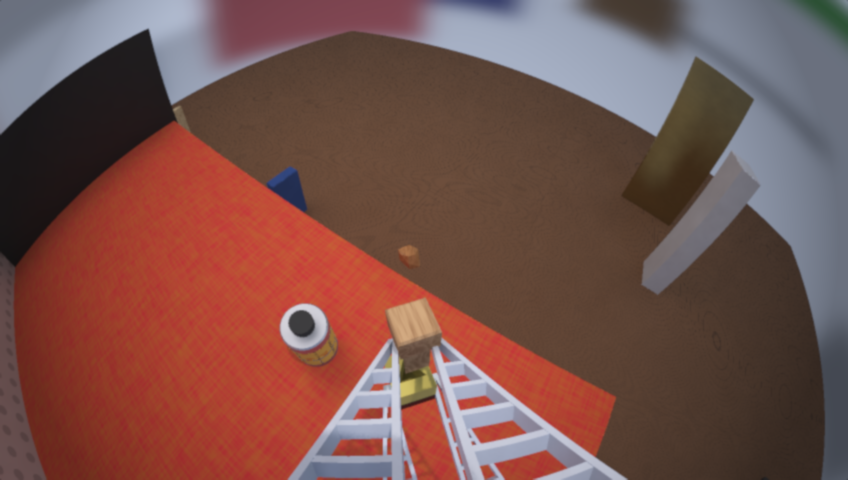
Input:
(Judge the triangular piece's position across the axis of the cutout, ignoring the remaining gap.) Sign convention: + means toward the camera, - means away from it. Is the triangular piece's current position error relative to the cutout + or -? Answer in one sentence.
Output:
The error is -.

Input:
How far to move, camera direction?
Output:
2.2 mm toward the camera.

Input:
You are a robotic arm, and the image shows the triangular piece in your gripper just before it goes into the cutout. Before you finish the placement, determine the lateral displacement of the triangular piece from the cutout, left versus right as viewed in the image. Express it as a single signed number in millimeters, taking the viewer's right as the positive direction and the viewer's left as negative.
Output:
+3.4 mm

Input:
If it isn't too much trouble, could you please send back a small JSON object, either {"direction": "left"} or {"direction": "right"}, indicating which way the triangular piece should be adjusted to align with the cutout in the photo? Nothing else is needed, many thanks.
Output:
{"direction": "left"}

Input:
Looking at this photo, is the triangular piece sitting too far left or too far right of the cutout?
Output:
It's sitting too far right.

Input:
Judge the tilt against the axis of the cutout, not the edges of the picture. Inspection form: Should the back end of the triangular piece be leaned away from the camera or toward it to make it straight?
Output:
The back end should be leaned 1.5° away from the camera.

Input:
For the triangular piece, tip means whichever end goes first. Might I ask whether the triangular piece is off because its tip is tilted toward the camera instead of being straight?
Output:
No
